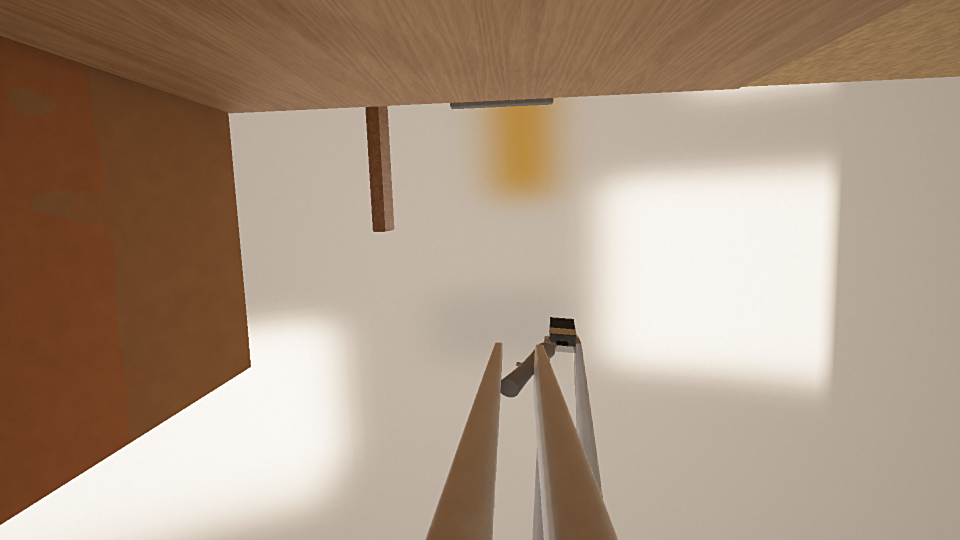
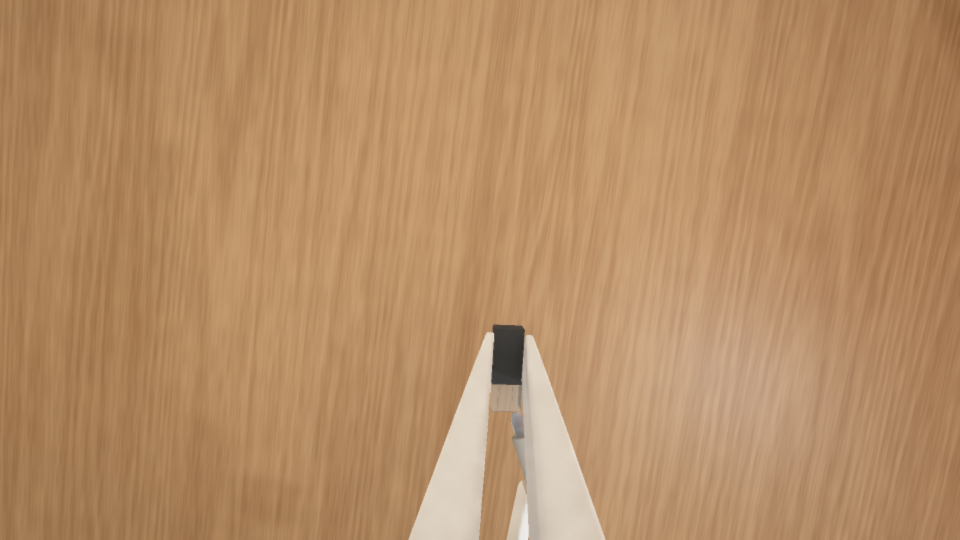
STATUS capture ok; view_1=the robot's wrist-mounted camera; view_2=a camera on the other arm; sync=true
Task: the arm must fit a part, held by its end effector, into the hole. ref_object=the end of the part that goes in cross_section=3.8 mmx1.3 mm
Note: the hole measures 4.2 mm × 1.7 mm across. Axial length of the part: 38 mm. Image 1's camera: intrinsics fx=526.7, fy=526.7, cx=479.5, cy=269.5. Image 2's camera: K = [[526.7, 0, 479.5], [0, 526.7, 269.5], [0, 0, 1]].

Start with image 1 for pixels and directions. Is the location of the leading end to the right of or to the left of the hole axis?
Left
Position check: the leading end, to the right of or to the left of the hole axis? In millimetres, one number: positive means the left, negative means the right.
3.1
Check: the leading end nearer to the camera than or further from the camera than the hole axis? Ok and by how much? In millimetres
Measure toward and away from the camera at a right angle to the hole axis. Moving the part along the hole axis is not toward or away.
Nearer, 0.4 mm
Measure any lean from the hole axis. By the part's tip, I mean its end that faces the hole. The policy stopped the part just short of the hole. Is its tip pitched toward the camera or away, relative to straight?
Its tip is pitched toward the camera.
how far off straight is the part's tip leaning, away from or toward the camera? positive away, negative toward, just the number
-3°
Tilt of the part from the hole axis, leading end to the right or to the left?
Right
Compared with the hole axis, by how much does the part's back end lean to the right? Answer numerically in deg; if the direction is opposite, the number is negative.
-18
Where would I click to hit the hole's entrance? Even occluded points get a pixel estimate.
(562, 343)
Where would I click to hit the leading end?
(552, 343)
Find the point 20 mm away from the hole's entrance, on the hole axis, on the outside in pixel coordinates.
(563, 362)
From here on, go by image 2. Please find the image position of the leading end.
(515, 412)
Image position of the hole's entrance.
(504, 408)
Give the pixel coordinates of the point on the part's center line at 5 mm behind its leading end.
(519, 428)
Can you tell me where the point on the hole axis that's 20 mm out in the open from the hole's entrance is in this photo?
(501, 474)
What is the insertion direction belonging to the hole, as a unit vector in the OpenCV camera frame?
[0.04, -0.99, -0.09]
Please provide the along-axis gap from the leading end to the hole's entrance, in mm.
1.1 mm
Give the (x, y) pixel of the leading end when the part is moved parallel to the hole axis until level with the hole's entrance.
(515, 408)
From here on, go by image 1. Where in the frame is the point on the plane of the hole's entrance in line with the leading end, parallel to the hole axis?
(552, 342)
